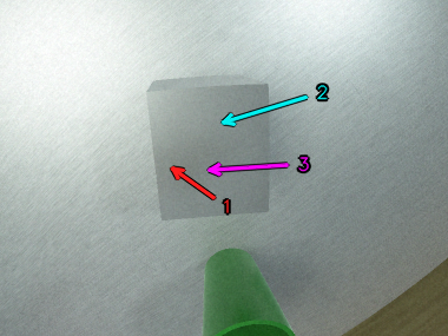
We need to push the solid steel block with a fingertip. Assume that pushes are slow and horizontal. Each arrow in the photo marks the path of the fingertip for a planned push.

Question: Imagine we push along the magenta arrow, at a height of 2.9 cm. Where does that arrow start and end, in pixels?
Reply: From (286, 165) to (209, 170)

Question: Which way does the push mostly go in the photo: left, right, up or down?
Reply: left

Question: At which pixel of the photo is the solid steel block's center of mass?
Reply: (205, 136)

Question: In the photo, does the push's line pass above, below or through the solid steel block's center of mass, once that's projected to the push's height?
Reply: Below it

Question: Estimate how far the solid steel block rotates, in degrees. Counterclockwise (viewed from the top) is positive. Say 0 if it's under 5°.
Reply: -38
